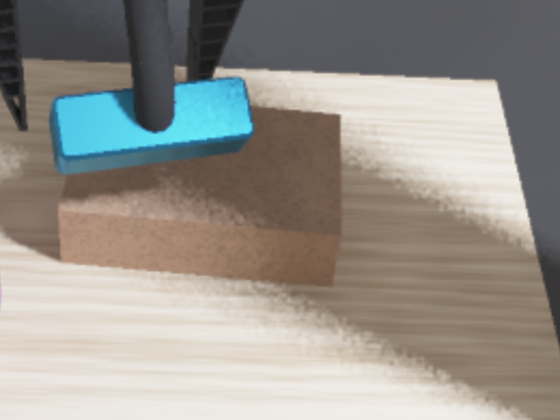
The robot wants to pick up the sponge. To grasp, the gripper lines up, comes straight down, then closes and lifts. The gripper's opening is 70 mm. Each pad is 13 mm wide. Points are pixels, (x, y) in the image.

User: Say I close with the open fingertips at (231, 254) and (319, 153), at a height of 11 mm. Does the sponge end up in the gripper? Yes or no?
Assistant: No
